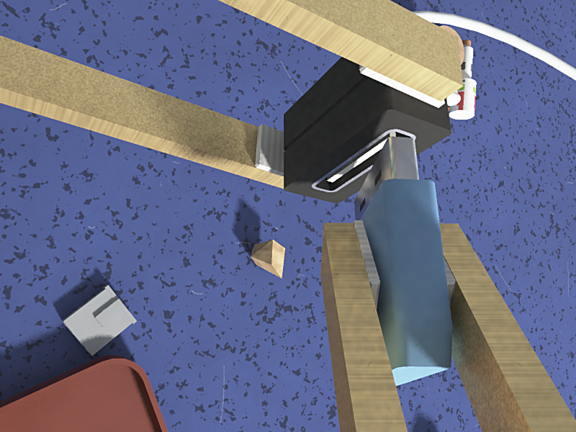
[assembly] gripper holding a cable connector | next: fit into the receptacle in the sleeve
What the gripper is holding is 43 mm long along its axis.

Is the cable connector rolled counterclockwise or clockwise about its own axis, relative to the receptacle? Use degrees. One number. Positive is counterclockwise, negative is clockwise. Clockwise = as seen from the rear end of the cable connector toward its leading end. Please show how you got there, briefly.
Across its leading end, its midline runs from (368, 172) to (393, 173)
Matched to the receptacle, that would run from (370, 170) to (390, 176)
So it's rolled about 24° counterclockwise
Answer: 24

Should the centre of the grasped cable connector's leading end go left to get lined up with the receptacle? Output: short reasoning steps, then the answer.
Leading end at (380, 173), receptacle at (359, 164)
Gap along the axis ≈ 6.7 mm
Pushed straight in, it lands at (378, 146)
Its miss has a component of 20.7 px right
Scale that way ≈ 4.42 px/mm
Offset = 20.7 / 4.42 = 4.7 mm
Answer: Yes

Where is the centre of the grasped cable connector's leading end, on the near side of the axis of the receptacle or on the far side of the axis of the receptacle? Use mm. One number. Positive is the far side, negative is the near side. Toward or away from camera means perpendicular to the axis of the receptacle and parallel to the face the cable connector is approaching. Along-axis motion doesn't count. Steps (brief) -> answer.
Leading end at (380, 173), receptacle at (359, 164)
Gap along the axis ≈ 6.7 mm
Pushed straight in, it lands at (378, 146)
Its miss has a component of 16.1 px to the near side
Scale that way ≈ 2.13 px/mm
Offset = 16.1 / 2.13 = 7.6 mm
Answer: -7.6

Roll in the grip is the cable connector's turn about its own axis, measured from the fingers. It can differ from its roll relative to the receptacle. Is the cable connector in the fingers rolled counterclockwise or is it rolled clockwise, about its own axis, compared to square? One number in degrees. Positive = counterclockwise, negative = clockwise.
-4

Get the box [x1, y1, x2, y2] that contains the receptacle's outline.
[313, 130, 413, 191]

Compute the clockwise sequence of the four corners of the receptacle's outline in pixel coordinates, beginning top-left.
(313, 186), (392, 130), (413, 137), (332, 191)

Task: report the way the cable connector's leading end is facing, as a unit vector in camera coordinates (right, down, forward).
[0.00, -0.92, 0.39]

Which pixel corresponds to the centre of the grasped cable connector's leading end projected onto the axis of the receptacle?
(360, 189)

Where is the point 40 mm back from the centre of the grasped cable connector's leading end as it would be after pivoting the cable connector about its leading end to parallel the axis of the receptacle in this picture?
(396, 363)
